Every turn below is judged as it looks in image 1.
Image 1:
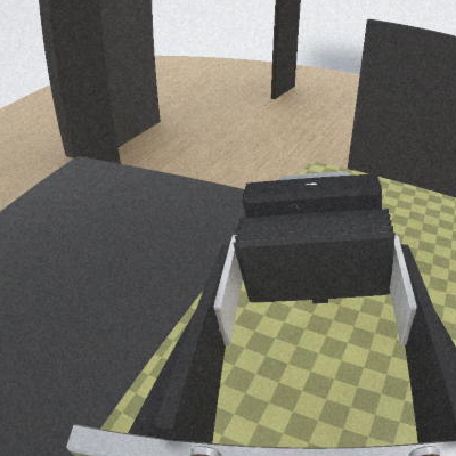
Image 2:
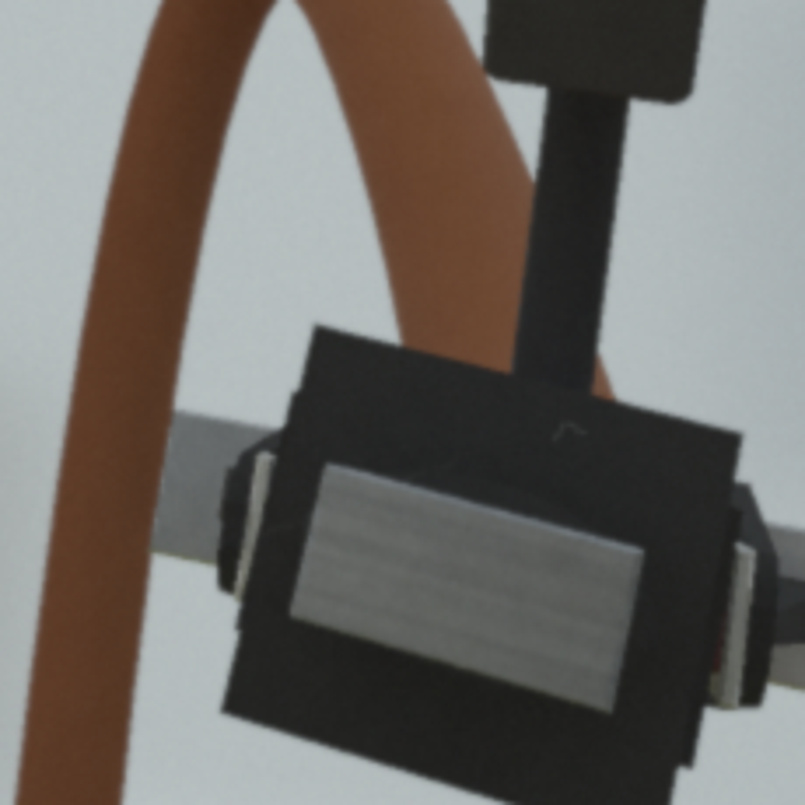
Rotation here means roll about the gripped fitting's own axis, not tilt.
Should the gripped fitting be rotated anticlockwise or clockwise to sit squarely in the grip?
Clockwise

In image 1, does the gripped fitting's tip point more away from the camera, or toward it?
Away

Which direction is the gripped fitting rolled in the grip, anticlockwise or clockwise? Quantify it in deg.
Anticlockwise, 4°
